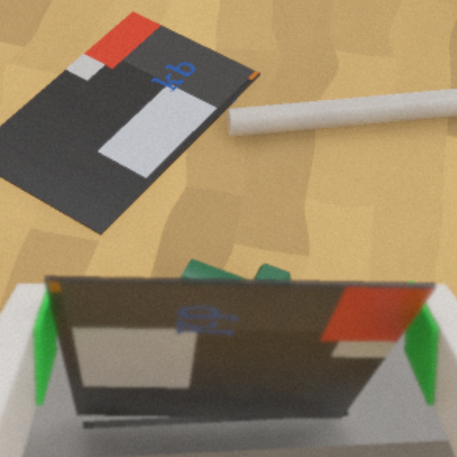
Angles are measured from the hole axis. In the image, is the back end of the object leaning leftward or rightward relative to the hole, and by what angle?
Rightward, 2.7°
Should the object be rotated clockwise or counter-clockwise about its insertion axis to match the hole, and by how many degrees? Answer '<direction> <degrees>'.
counter-clockwise 3.1
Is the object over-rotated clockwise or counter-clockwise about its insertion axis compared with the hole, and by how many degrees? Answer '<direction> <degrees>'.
clockwise 3.1
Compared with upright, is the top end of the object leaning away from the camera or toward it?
toward
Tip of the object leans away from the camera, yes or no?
Yes
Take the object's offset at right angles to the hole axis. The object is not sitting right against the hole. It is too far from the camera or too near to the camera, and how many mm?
Too near to the camera, by 1 mm.
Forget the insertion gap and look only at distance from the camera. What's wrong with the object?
Too close to the camera.
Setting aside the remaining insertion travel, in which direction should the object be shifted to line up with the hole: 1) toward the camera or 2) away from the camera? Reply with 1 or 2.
2
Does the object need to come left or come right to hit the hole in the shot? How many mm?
Right, 1 mm
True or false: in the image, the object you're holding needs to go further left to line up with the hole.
False
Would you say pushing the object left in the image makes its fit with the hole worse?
Yes
